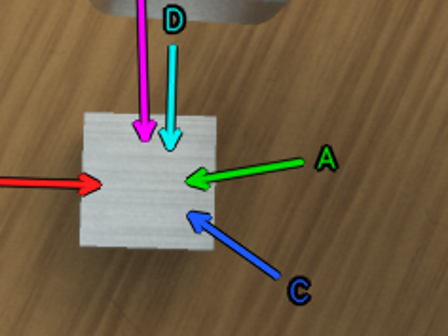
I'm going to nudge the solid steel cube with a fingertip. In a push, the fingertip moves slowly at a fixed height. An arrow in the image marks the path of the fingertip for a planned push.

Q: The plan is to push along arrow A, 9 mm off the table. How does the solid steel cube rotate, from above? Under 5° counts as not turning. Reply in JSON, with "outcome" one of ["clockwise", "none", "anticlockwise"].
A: {"outcome": "none"}
